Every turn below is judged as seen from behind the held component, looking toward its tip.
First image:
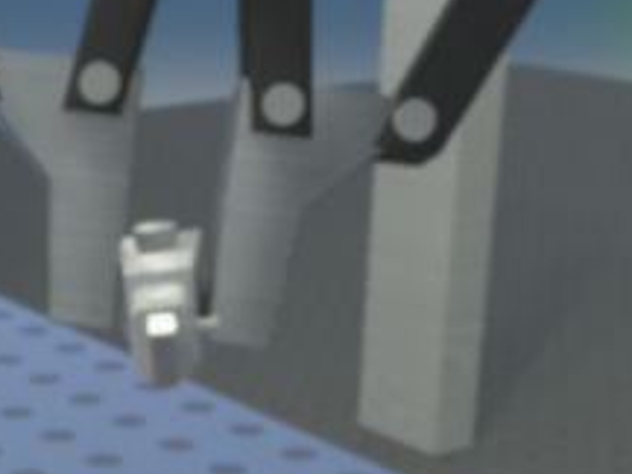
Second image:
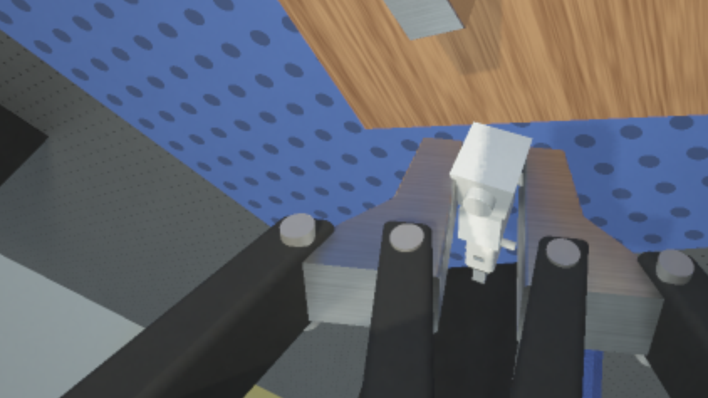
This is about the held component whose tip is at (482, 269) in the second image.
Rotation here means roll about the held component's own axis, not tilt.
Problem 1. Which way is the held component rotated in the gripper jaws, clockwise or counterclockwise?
Clockwise
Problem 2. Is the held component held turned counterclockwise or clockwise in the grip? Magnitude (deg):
14° clockwise
